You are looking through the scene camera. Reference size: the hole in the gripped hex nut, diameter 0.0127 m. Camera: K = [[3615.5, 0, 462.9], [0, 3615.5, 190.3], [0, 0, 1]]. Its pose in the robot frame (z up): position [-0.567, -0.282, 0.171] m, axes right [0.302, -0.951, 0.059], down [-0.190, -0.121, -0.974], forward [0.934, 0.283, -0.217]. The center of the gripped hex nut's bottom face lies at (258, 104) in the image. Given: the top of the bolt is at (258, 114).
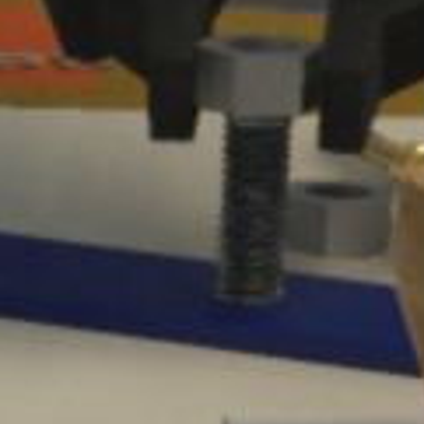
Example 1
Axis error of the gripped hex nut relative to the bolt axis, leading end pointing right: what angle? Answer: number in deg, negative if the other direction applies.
+1

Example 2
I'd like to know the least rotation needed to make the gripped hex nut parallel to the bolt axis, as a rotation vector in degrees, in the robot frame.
[0, 1, 0]

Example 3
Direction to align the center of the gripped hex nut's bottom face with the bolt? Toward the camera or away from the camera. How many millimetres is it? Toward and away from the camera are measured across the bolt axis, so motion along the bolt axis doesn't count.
Can't tell exactly from this view: somewhere between 2.0 mm toward and 10.0 mm away. A closer look or another angle would help.

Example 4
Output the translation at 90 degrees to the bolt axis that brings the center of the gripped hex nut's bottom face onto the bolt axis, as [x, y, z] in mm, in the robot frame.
[-0.2, -0.2, 0.0]

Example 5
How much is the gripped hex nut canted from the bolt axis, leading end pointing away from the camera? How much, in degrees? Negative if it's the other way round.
+1

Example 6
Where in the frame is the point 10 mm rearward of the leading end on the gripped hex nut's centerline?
(260, 46)

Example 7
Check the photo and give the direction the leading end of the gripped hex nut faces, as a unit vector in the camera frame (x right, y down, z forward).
[-0.05, 0.97, 0.24]

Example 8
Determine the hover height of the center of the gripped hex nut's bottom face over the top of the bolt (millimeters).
1.6 mm

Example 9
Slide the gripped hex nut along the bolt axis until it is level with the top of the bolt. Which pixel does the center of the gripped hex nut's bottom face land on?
(257, 114)
